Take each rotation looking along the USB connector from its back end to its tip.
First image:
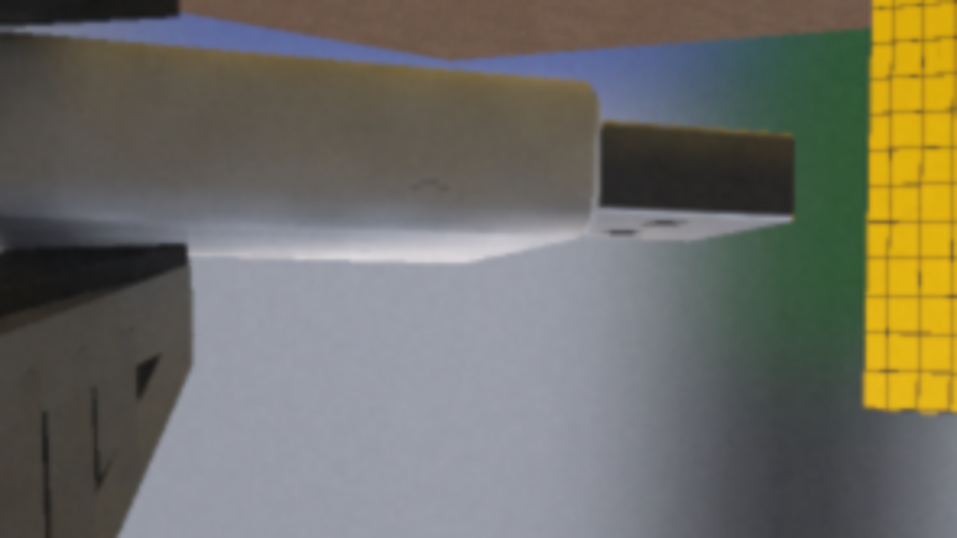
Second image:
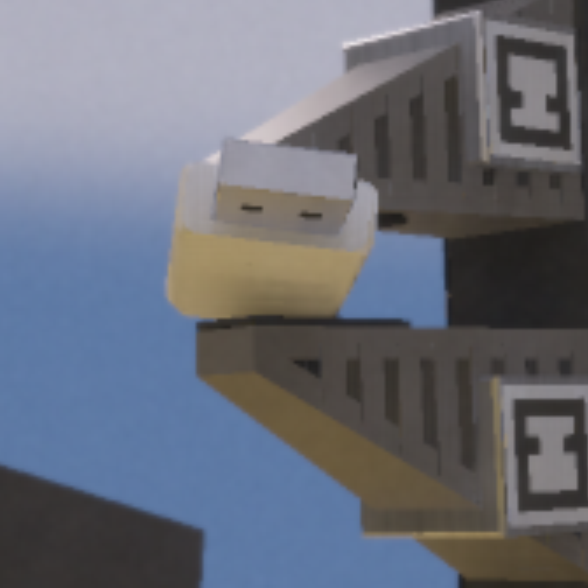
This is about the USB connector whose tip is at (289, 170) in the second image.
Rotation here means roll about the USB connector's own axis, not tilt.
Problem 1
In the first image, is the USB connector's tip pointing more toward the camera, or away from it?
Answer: Away
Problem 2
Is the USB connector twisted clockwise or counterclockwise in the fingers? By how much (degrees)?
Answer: Counterclockwise, 9°
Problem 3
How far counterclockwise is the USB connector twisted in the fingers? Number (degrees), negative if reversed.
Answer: 9
